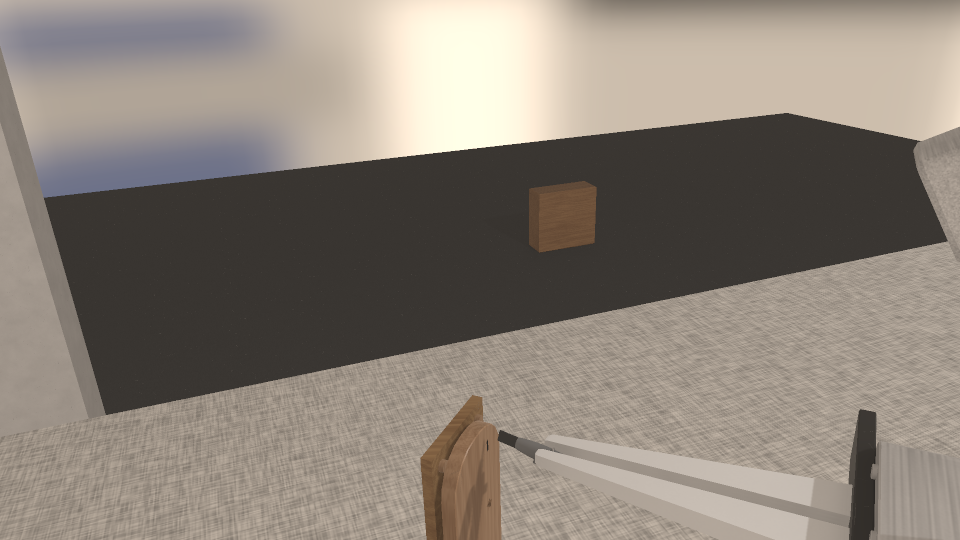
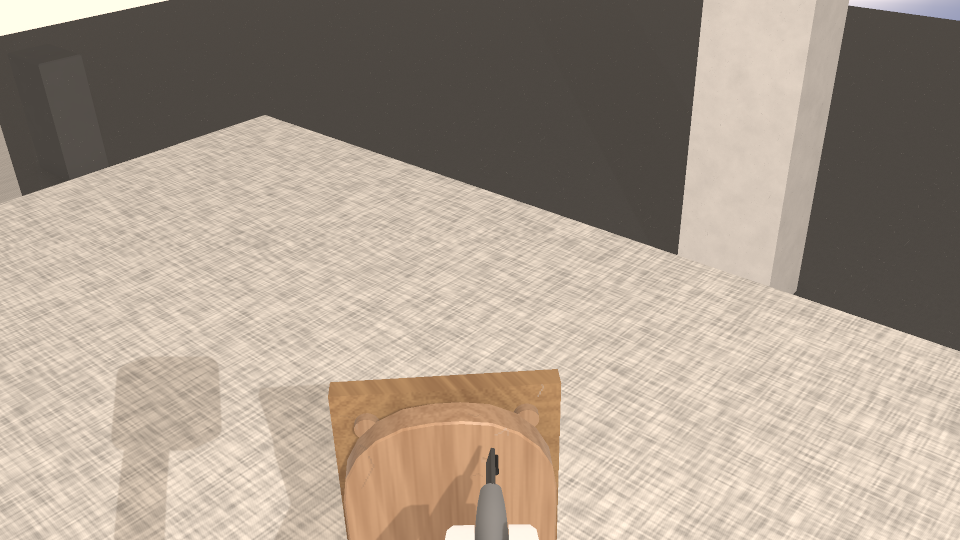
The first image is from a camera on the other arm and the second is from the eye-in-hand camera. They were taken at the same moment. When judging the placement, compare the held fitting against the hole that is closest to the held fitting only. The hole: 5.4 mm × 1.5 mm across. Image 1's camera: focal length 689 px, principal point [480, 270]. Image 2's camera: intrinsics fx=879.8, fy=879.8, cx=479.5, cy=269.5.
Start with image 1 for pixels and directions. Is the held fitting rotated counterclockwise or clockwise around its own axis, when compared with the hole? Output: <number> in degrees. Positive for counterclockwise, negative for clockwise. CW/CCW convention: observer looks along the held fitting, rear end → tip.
-13

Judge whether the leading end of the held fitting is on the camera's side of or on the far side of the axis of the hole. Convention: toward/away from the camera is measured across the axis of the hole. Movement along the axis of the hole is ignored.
Camera's side

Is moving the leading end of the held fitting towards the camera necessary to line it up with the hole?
No

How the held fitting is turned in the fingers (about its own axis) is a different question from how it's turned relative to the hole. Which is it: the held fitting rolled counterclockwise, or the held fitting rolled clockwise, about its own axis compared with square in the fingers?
Clockwise
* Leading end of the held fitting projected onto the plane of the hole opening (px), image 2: [487, 435]
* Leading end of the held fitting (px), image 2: [490, 455]
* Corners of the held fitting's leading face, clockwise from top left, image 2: [490, 447], [494, 447], [489, 464], [485, 463]
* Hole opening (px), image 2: [495, 465]
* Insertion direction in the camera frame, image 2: [-0.07, -0.49, 0.87]
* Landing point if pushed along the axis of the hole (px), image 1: [485, 431]
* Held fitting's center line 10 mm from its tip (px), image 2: [490, 498]

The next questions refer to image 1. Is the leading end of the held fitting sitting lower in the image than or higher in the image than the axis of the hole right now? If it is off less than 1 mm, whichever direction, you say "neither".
Higher

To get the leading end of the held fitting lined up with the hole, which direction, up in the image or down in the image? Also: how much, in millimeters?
5.1 mm down
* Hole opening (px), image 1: [487, 445]
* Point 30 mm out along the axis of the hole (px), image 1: [555, 463]
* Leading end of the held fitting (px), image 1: [498, 435]
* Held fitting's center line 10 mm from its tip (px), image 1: [520, 444]
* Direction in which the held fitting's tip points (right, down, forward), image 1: [-0.88, -0.28, 0.39]
